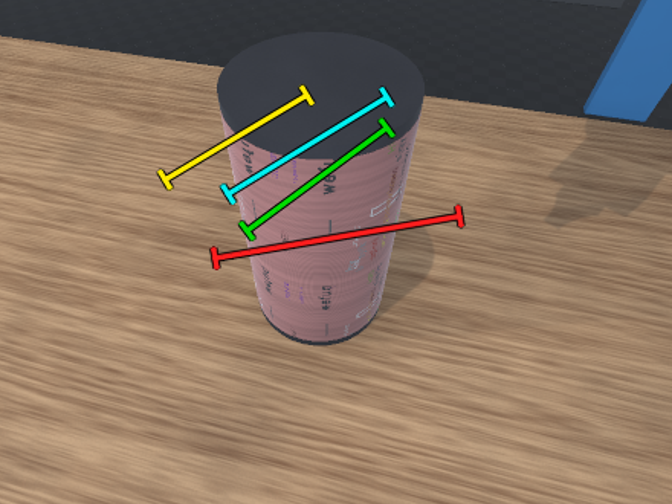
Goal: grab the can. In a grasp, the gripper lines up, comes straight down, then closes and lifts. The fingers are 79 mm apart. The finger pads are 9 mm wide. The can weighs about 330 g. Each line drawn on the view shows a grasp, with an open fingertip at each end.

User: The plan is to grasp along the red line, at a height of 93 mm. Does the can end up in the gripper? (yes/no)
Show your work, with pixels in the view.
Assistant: Open fingertips: (215, 258) and (459, 216)
Way in: clear.
Between the pads: nothing. They close 4 mm to the side of it.
Answer: no
